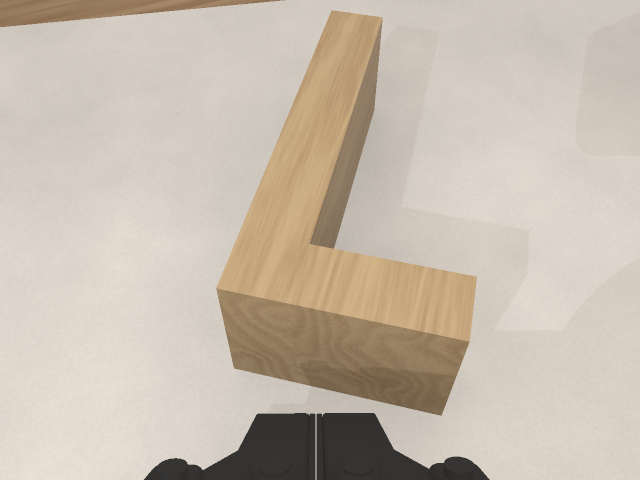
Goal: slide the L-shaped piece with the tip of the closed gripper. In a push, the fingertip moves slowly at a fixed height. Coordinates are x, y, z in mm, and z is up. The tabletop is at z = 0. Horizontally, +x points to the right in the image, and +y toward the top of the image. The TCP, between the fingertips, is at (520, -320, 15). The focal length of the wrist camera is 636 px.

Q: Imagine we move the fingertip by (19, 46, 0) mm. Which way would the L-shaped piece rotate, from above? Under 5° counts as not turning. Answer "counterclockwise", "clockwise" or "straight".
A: counterclockwise
